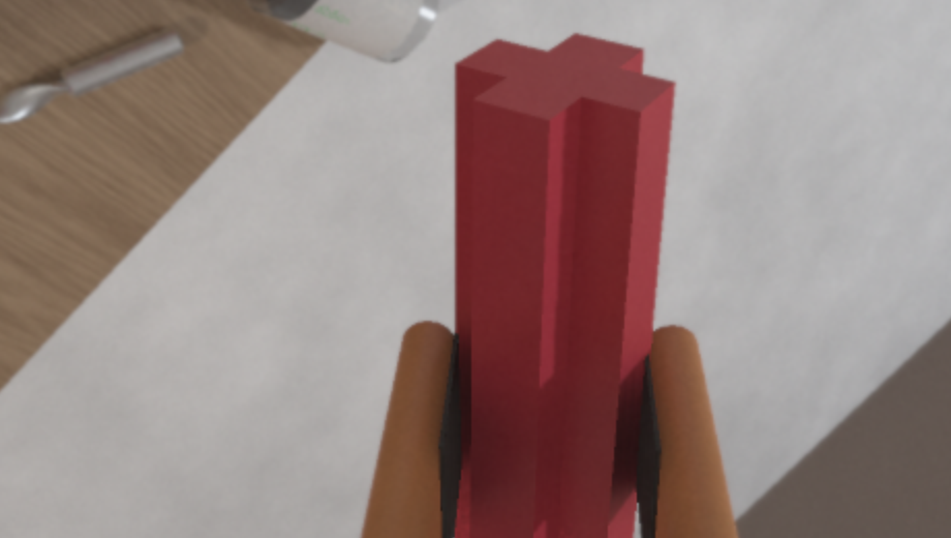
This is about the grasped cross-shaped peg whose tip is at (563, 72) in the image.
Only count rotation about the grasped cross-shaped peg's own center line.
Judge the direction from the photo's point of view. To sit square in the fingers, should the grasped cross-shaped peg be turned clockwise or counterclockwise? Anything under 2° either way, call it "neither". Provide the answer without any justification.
counterclockwise
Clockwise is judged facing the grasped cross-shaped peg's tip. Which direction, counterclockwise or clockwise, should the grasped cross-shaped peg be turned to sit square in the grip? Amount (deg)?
counterclockwise, 29°
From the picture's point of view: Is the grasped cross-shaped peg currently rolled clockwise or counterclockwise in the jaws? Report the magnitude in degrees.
clockwise, 29°
